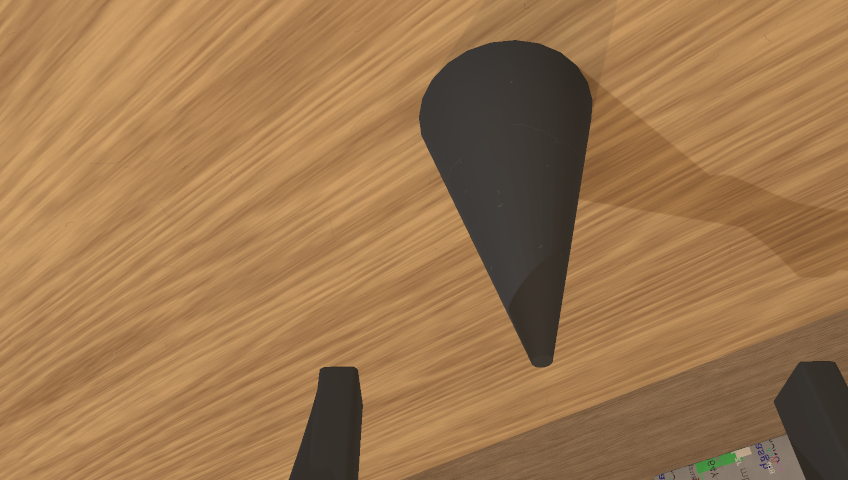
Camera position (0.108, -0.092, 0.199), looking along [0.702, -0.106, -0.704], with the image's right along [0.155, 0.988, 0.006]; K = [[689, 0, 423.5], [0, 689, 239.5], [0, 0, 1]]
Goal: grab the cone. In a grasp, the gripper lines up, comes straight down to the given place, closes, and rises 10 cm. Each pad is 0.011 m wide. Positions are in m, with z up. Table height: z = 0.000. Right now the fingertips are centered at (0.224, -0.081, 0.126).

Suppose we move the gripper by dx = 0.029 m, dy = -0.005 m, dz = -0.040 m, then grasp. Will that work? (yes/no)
yes
